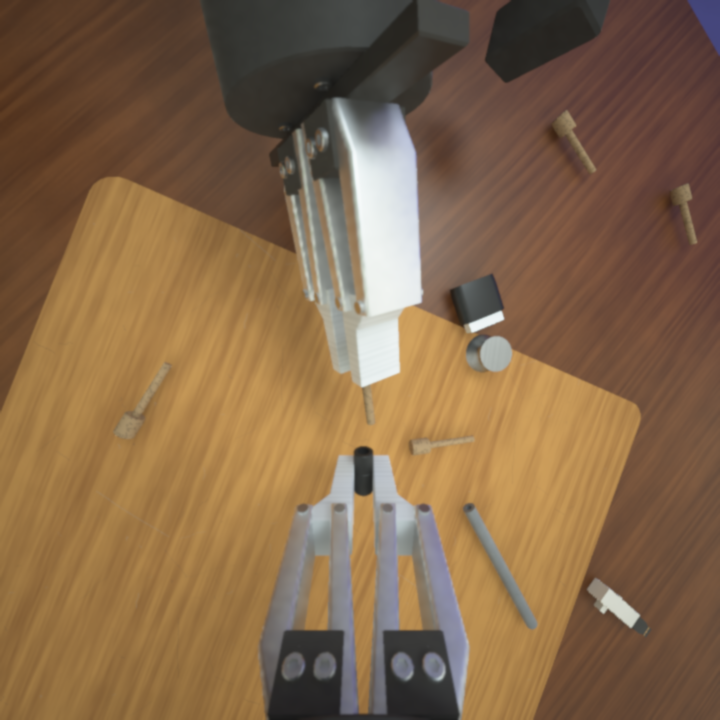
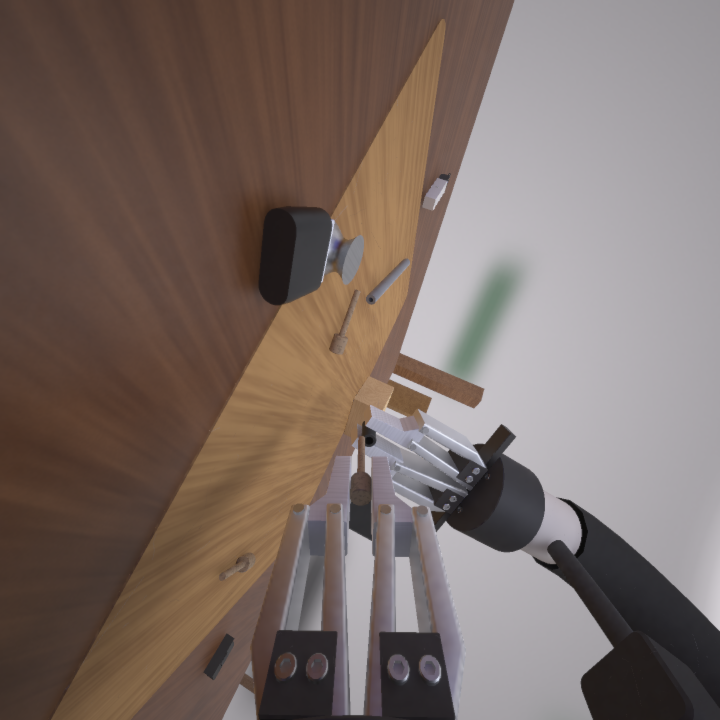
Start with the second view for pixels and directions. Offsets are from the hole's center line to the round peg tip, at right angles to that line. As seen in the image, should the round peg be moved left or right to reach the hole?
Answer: Right
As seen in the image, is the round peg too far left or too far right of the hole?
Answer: Too far left
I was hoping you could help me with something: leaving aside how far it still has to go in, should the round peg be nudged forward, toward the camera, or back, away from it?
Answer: back
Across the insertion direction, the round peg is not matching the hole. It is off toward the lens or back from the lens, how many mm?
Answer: Toward the lens, 7.6 mm.
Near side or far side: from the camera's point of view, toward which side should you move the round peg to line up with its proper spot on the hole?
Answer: Far side
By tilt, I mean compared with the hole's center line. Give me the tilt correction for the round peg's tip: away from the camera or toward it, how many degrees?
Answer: Away from the camera, 8°
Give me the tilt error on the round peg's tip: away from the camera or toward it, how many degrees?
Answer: Toward the camera, 8°
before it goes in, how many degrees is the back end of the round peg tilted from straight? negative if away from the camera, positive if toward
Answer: -8°
